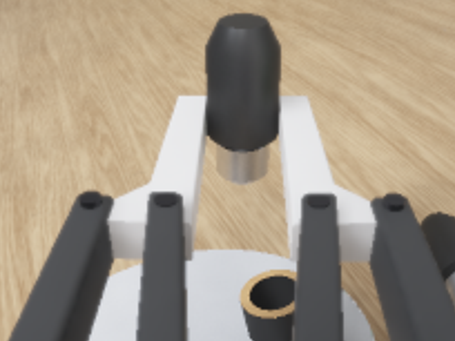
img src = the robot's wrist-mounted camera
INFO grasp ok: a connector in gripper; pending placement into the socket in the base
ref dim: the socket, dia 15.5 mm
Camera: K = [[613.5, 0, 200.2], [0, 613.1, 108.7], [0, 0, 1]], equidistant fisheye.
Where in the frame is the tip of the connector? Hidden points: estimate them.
(242, 174)
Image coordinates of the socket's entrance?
(274, 292)
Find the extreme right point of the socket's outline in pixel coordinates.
(299, 286)
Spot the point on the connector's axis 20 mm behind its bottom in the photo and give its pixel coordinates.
(243, 111)
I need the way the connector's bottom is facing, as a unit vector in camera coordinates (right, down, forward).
[0.03, 0.90, 0.44]
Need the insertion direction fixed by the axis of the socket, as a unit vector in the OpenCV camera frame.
[0.22, 0.88, 0.42]
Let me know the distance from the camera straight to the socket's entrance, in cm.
19.0 cm
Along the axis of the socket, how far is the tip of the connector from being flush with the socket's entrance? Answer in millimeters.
37.8 mm
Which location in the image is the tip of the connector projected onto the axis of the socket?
(252, 192)
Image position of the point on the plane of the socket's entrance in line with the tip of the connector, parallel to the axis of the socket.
(264, 273)
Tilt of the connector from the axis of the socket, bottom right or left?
left
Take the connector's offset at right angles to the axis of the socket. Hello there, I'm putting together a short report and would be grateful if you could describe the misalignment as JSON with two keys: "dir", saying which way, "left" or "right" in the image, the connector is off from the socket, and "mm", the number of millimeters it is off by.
{"dir": "left", "mm": 1.7}
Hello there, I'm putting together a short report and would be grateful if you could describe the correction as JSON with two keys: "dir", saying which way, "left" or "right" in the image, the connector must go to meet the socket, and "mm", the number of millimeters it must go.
{"dir": "right", "mm": 1.7}
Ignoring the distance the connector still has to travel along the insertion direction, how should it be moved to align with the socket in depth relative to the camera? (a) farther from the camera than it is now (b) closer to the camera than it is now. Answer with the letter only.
b
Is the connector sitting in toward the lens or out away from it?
out
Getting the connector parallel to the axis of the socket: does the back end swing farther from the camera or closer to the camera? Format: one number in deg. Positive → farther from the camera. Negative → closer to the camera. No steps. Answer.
2
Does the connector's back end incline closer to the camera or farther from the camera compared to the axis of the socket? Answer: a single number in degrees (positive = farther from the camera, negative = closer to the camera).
-2
